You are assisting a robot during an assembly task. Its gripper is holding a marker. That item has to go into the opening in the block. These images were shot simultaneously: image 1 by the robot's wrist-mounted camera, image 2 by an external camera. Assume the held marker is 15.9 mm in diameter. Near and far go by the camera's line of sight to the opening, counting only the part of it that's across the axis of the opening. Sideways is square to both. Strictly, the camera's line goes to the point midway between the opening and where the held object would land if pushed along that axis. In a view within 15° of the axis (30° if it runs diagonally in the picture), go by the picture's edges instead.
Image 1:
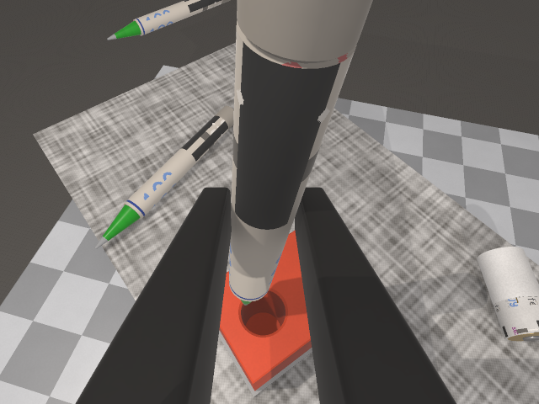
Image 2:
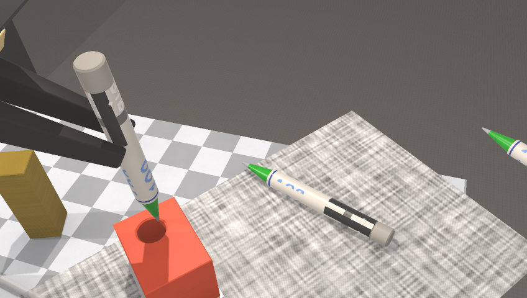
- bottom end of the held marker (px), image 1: (245, 303)
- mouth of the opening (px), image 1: (263, 311)
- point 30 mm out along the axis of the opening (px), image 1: (263, 290)
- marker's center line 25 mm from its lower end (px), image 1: (248, 287)
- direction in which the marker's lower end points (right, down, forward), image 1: [-0.11, 0.52, 0.85]
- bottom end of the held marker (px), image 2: (158, 220)
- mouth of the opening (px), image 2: (151, 229)
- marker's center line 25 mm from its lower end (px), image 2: (149, 201)
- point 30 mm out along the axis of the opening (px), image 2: (141, 203)
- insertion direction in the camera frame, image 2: [0.04, 0.71, 0.70]
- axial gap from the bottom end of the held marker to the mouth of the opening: 0.2 mm
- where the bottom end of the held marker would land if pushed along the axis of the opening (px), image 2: (158, 220)
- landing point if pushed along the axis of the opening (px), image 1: (245, 304)

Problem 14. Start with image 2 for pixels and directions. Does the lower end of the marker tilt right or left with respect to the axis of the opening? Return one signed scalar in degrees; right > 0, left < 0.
3

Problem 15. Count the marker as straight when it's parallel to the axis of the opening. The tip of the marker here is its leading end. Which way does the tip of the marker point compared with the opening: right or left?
Right

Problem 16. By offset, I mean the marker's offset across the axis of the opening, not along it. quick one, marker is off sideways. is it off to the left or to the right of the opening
to the right

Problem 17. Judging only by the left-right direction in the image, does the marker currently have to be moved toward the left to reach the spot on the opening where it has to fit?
Yes

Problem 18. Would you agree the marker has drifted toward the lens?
No

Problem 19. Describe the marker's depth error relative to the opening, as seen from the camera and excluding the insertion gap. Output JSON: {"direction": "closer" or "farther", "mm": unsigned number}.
{"direction": "farther", "mm": 5.8}

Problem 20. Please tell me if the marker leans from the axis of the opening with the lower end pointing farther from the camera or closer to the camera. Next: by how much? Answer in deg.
4° farther

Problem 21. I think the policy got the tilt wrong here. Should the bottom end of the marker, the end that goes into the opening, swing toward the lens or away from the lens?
toward
